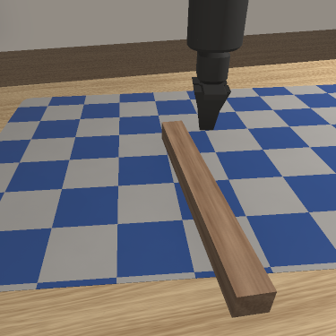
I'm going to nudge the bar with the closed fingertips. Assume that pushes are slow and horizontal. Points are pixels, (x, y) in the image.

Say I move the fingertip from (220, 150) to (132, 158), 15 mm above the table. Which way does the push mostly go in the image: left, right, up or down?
left

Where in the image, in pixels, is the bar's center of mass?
(198, 187)

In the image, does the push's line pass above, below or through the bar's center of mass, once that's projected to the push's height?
Above it

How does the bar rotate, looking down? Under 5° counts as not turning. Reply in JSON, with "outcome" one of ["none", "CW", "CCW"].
{"outcome": "CCW"}
